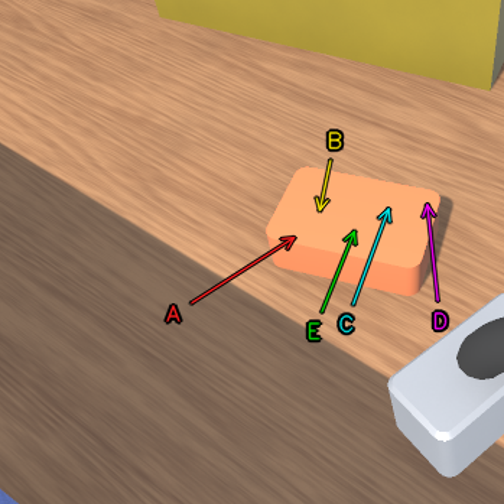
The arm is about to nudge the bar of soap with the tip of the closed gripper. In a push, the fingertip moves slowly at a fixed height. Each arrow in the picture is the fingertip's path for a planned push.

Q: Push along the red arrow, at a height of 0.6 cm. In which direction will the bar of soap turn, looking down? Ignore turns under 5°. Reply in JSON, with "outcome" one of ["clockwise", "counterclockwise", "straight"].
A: {"outcome": "clockwise"}
